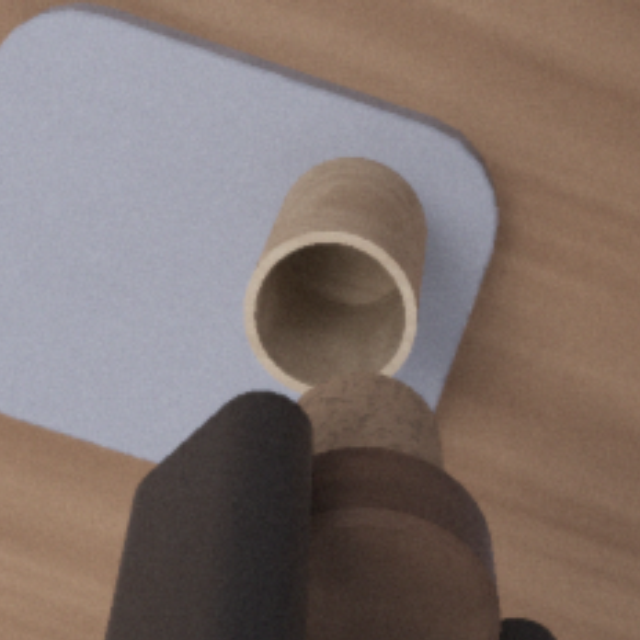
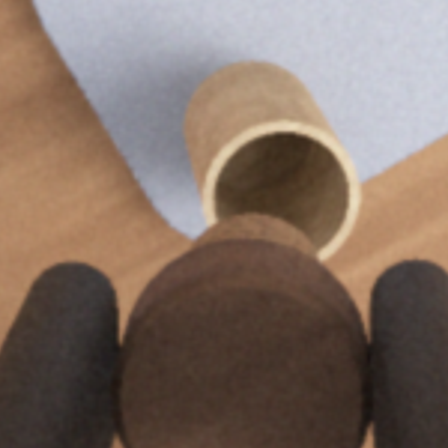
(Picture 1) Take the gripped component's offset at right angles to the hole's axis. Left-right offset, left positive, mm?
-5.9 mm
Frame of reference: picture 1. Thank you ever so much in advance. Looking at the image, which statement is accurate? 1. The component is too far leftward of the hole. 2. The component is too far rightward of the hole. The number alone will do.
2
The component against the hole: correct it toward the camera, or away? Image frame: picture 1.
toward the camera
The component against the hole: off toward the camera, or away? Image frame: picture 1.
away
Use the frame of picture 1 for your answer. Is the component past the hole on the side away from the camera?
Yes
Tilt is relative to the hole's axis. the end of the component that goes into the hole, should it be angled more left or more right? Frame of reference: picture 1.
right
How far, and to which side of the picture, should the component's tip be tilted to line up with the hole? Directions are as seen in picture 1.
5° to the right
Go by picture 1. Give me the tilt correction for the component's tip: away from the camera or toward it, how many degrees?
Away from the camera, 6°
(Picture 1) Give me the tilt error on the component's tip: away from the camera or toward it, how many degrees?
Toward the camera, 6°
